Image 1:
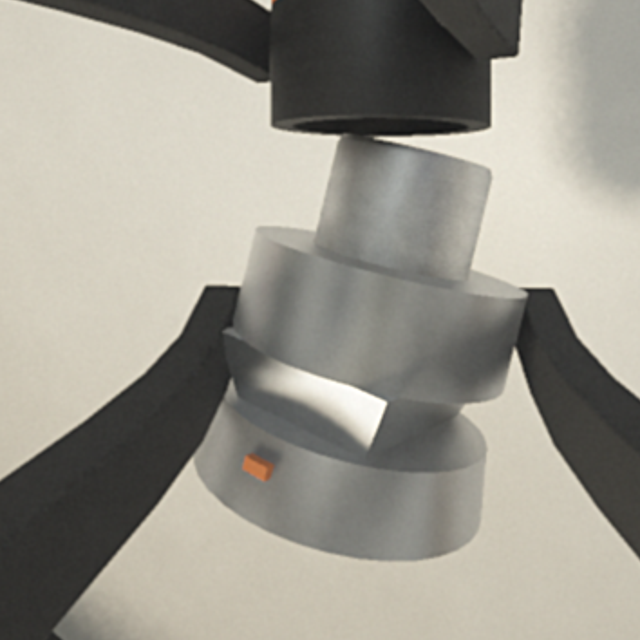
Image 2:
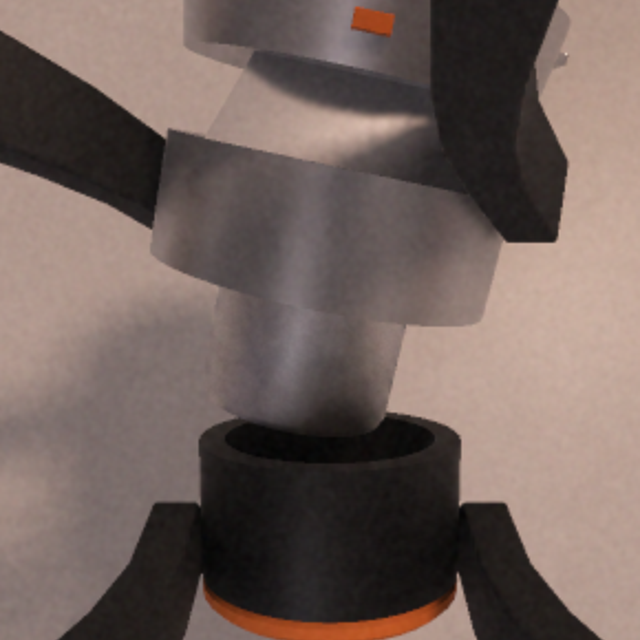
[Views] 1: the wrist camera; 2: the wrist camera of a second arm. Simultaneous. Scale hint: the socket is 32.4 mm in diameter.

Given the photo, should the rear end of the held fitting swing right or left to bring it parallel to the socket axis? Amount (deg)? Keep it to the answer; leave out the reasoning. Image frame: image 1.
13 degrees right

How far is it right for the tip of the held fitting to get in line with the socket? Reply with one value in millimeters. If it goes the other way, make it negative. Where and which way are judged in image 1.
-6.6
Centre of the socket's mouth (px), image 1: (380, 127)
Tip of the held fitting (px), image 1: (416, 152)
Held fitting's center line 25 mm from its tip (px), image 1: (384, 284)
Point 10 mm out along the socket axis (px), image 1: (380, 182)
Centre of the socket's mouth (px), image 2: (329, 435)
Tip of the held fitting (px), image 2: (293, 403)
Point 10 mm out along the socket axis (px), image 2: (329, 371)
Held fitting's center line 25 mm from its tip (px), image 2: (325, 247)
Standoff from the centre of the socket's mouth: 4.4 mm
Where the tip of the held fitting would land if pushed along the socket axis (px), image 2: (293, 430)
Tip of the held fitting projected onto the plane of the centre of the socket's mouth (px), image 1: (416, 128)
